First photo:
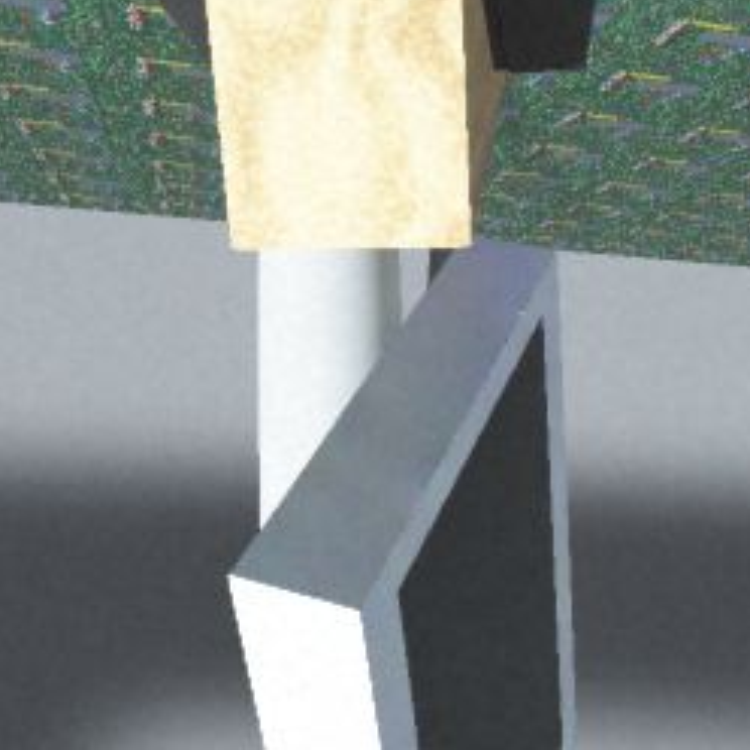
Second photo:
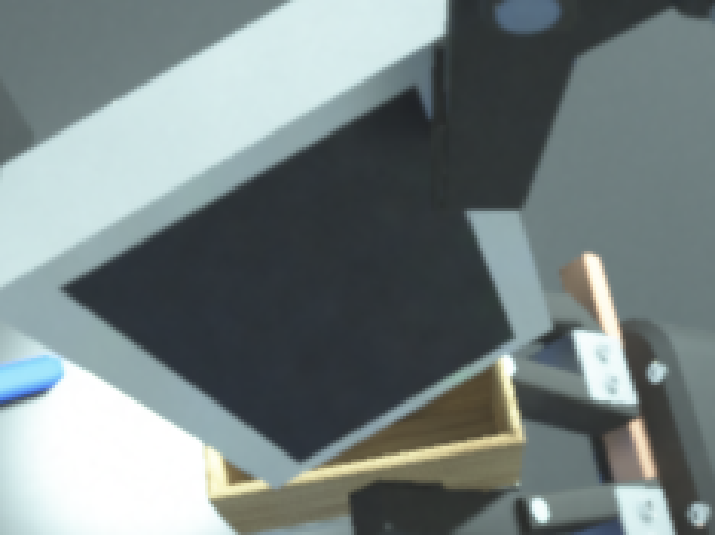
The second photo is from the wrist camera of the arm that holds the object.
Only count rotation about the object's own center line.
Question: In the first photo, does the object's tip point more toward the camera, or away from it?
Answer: toward
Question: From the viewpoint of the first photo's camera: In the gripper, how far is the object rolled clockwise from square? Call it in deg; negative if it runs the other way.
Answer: 27
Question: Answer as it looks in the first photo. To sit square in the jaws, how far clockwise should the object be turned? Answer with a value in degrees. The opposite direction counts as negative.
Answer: -27
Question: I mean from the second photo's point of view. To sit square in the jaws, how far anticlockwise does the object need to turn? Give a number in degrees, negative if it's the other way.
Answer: -27
